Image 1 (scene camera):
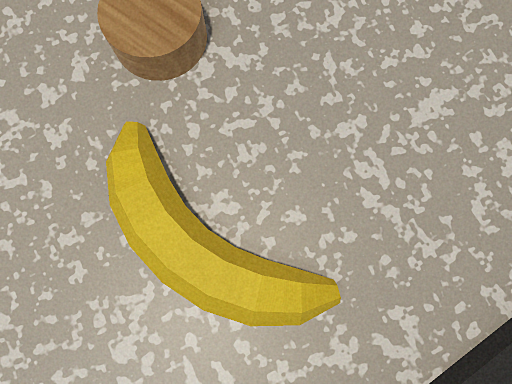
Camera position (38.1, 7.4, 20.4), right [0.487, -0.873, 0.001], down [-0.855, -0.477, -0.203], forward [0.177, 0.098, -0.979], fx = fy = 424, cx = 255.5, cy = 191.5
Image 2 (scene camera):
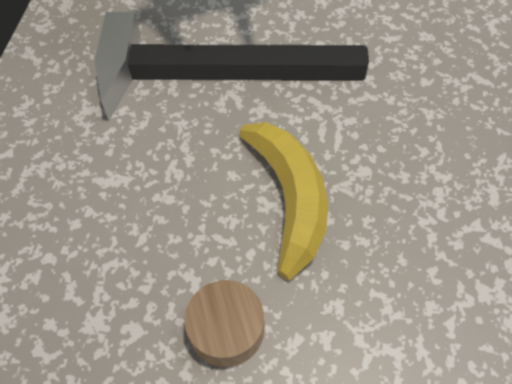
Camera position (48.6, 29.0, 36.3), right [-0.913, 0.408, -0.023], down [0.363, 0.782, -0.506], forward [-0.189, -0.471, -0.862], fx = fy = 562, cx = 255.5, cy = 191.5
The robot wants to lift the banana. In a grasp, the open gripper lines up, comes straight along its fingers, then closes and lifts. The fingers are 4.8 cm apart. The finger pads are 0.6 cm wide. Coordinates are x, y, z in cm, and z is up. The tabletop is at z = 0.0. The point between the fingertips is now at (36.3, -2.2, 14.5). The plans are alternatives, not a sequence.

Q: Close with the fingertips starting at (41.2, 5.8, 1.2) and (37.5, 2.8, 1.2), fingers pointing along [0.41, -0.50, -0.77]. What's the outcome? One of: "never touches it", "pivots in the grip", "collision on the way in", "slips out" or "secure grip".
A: slips out

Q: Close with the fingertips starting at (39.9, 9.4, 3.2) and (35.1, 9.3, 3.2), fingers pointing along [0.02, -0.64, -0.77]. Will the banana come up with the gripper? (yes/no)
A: no

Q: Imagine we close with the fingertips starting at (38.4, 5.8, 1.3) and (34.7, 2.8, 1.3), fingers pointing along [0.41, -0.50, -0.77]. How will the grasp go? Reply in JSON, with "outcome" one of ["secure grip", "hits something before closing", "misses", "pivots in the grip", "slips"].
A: {"outcome": "hits something before closing"}

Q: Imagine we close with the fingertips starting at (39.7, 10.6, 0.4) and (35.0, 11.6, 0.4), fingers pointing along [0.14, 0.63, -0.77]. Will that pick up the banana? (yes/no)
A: yes

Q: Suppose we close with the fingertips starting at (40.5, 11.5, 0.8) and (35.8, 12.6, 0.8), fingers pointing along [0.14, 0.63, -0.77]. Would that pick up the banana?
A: Yes

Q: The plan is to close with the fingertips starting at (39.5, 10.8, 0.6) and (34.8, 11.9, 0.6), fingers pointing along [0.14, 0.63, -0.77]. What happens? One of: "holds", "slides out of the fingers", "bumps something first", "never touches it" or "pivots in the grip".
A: holds
